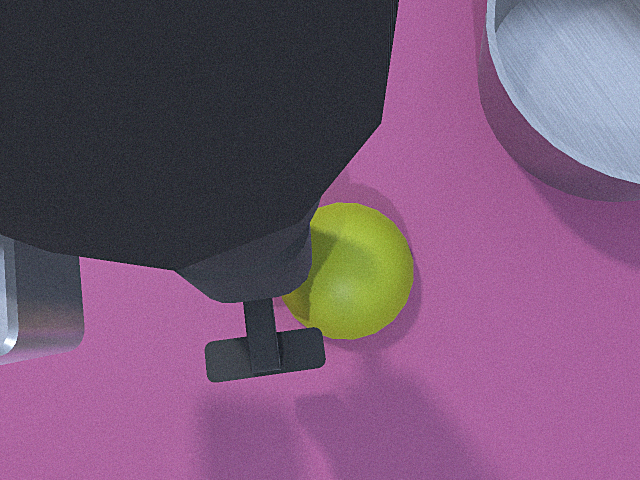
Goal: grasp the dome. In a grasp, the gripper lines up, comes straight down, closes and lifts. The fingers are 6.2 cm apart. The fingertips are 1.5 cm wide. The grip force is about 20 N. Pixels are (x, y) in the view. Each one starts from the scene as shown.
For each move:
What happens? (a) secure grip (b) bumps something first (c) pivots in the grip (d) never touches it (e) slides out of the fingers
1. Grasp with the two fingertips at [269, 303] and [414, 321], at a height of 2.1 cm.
e
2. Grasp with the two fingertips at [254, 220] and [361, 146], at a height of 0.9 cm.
d
